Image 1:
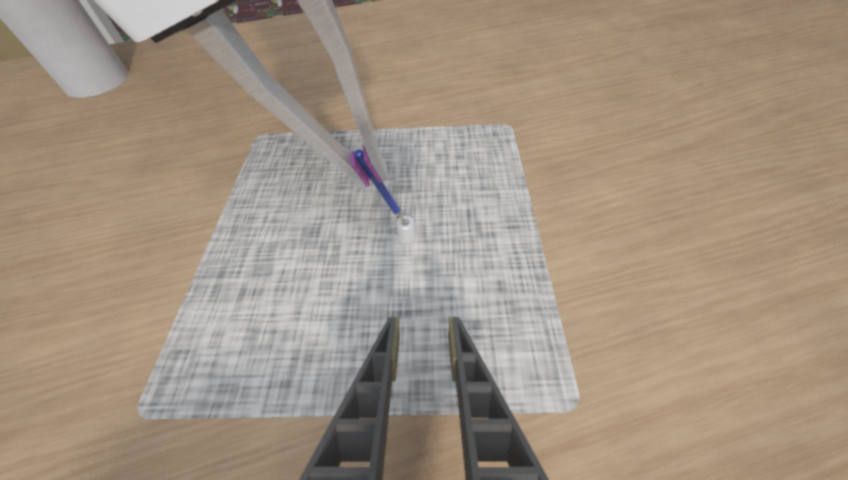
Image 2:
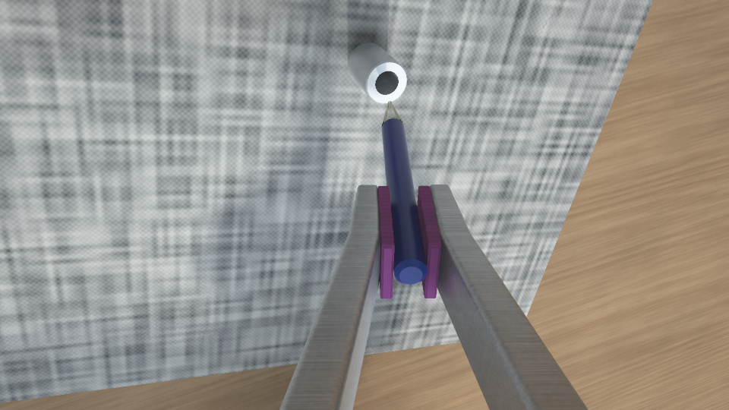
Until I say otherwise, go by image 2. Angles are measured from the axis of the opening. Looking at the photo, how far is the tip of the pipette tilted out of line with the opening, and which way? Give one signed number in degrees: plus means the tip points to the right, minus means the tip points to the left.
18°
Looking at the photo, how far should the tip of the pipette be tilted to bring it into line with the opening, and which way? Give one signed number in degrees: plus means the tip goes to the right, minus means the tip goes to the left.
-18°
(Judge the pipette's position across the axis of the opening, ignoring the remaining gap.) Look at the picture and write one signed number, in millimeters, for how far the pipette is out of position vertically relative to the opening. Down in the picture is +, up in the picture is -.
+5.1 mm
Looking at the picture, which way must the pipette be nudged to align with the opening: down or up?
Up
